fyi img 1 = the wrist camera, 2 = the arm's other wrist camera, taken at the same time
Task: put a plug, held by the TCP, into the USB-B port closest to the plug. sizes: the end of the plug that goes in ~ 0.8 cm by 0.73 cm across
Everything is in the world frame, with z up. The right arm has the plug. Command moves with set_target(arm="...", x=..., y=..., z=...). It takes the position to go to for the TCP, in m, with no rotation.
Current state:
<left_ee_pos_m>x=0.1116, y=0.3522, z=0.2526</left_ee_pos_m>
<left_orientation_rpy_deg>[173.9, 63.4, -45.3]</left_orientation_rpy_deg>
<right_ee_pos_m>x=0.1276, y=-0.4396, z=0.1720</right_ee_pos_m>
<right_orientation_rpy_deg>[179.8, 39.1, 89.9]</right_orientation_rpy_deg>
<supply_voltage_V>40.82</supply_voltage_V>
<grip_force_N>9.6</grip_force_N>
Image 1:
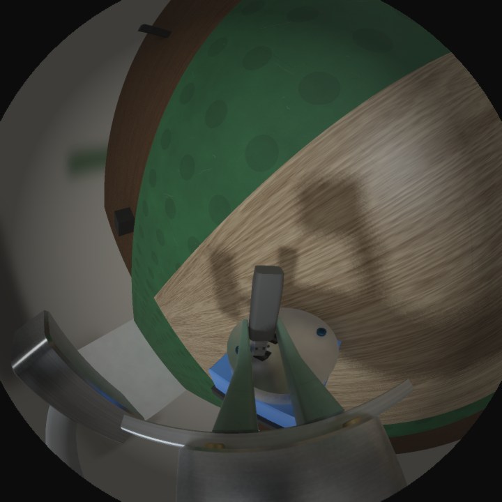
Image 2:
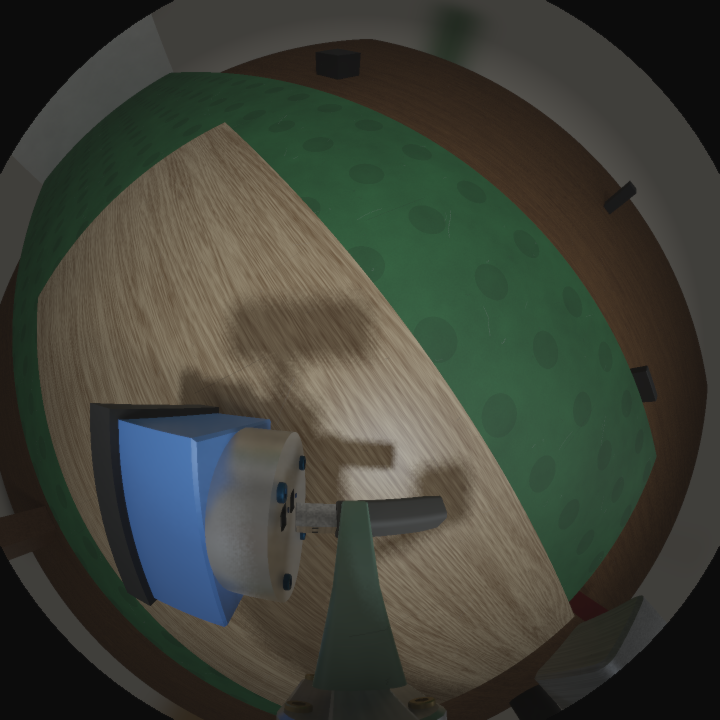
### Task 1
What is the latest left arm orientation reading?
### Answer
[173.9, 63.4, -45.3]

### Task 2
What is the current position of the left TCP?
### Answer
x=0.1116, y=0.3522, z=0.2526
